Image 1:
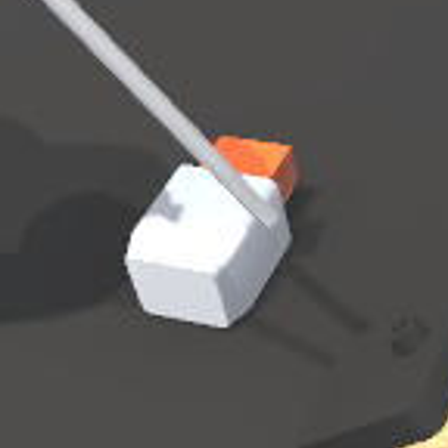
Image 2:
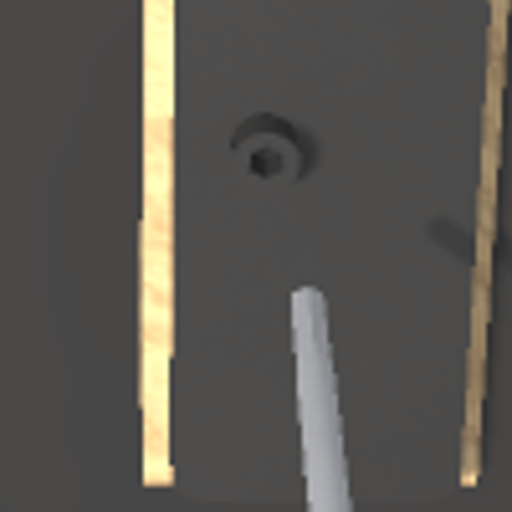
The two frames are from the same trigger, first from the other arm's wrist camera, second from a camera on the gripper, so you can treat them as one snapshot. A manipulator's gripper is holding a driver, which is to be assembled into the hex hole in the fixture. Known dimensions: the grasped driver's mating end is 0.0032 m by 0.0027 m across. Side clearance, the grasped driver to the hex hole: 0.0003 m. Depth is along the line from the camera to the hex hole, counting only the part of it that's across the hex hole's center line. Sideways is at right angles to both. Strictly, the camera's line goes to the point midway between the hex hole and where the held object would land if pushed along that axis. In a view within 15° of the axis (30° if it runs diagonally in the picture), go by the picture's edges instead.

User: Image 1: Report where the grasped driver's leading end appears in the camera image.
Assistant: [272, 223]
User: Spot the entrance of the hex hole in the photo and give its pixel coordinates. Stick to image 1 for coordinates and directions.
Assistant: [399, 326]
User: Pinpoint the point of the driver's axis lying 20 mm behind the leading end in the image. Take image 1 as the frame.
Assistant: [181, 128]
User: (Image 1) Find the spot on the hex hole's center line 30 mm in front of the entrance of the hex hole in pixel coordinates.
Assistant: [274, 196]
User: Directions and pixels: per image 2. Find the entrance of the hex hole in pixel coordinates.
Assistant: [266, 162]
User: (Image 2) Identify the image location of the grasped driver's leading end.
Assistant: [307, 300]
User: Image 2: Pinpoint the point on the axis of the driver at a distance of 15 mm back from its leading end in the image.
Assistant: [318, 405]
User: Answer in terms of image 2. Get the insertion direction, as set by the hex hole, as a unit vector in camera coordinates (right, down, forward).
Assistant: [0.01, -0.36, 0.93]
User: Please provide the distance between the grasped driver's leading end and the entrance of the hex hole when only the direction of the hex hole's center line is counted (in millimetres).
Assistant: 27
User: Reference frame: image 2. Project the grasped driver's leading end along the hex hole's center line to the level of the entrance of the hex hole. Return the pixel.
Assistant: [287, 142]
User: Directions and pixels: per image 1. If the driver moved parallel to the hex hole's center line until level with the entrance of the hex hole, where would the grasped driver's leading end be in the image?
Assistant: [386, 339]
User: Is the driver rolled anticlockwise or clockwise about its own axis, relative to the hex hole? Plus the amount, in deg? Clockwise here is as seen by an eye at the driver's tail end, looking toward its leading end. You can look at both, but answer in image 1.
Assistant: Hard to tell from this view: somewhere between 21° clockwise and 19° anticlockwise. A closer look or another angle would help.
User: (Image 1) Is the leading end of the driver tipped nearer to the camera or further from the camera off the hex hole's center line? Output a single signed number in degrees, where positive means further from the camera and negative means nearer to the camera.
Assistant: 0
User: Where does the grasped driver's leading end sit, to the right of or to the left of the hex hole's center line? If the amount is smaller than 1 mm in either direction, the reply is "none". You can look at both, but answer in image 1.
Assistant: left
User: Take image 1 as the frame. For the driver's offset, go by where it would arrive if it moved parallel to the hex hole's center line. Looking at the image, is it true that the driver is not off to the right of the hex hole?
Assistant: Yes
